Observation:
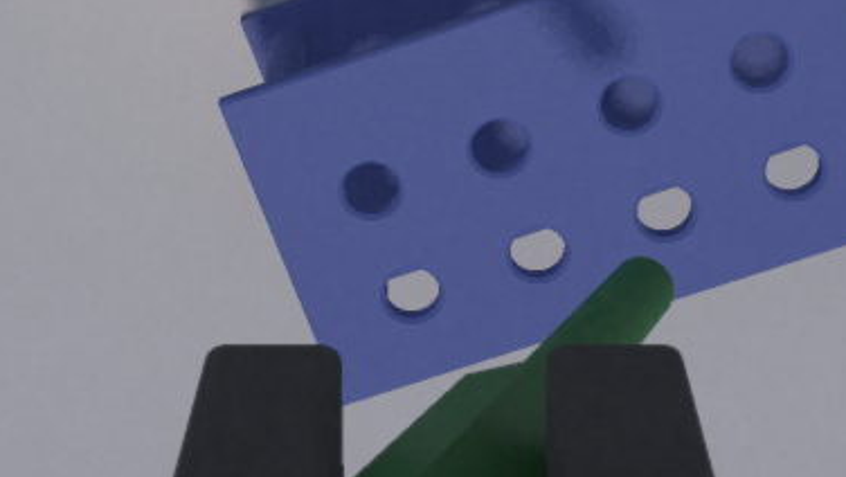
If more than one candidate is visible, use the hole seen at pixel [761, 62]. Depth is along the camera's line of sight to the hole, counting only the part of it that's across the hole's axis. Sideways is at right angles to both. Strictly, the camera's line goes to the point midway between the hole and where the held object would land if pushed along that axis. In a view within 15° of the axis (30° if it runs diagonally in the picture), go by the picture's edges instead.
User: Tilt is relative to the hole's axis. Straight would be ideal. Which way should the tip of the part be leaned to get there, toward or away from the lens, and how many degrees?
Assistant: Toward the lens, 21.4°

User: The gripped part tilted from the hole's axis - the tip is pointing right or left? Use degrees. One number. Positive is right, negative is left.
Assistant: 11.8

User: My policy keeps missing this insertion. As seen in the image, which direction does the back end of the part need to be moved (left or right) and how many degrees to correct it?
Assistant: Right, 11.8 degrees

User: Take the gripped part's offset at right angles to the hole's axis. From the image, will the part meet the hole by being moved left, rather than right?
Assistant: No

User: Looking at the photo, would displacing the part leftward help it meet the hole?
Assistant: No
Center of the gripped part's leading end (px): [642, 288]
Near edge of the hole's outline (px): [751, 37]
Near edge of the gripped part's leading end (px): [631, 257]
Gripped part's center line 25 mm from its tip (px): [584, 353]
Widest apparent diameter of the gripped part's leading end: 66 px
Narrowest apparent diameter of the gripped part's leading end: 61 px
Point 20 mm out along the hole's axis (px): [797, 124]
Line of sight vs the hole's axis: 23.9°
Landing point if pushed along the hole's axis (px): [590, 108]
